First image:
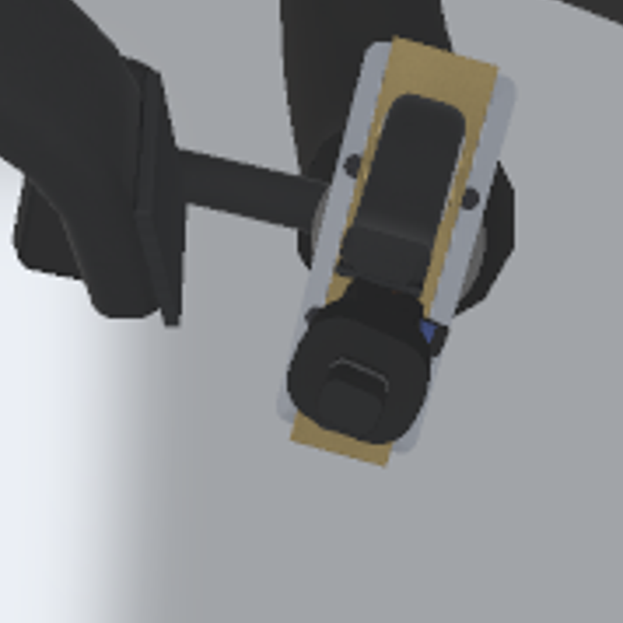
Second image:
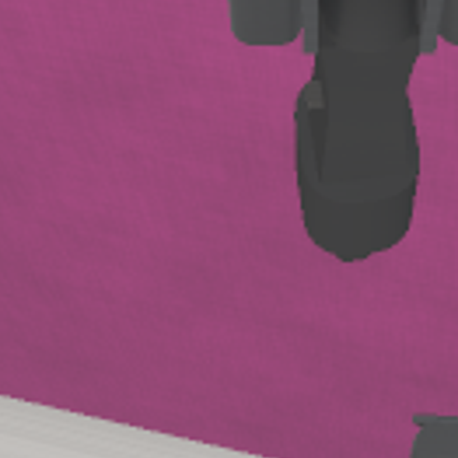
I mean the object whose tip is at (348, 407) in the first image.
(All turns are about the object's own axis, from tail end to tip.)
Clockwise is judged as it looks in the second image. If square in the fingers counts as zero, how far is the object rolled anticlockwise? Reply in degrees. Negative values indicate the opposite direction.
+8

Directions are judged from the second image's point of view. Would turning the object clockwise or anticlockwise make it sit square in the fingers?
Clockwise

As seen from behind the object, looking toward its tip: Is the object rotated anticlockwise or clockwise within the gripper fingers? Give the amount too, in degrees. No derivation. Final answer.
Anticlockwise, 8 degrees
